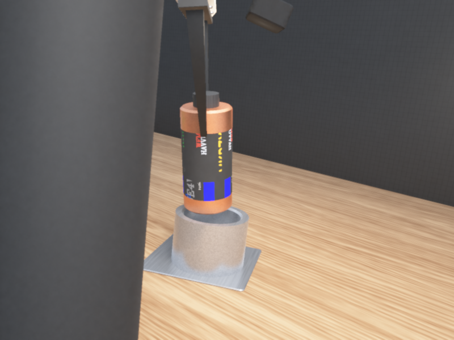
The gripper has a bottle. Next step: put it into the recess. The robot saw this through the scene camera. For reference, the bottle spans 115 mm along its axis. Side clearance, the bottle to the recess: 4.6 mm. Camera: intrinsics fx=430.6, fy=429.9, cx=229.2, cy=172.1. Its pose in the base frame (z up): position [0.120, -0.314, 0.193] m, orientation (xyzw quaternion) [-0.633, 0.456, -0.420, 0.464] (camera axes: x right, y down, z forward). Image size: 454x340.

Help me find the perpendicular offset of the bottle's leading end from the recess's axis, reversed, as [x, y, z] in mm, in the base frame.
[-2.9, -6.2, 0.0]
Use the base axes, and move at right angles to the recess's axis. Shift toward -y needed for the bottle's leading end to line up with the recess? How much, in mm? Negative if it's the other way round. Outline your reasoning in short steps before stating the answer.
Move to the right ≈ 5.3 mm, along [0.25, -0.97, 0.00]
Move further from the camera ≈ -4.3 mm, along [0.97, 0.25, 0.00]
y: 5.3 × -0.97 + -4.3 × 0.25 = -6.2 mm
So: 6.2
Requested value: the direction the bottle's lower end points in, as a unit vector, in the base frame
[0.16, -0.07, -0.98]
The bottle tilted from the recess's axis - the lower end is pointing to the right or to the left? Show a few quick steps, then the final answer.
Lower end at (208, 204)
50 mm back along its center line: (207, 159)
If it were straight, that would be at (212, 157)
The difference has a component of 5.5 px to the left
At about 1.0 px/mm, that's 5.5 / 1.0 = 5.5 mm
Its top leans asin(5.5 / 50) = 6° that way, so its lower end points to the right
So: right
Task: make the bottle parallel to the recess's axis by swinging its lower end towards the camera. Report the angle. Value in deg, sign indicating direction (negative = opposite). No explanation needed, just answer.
8
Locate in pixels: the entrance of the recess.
(212, 213)
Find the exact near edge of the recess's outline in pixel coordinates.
(211, 222)
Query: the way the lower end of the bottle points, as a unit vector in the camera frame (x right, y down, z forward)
[0.00, 0.94, 0.35]
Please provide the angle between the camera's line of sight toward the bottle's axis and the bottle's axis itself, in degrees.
65
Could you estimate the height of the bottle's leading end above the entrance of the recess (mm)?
7.2
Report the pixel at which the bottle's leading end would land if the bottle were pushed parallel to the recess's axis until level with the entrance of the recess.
(207, 211)
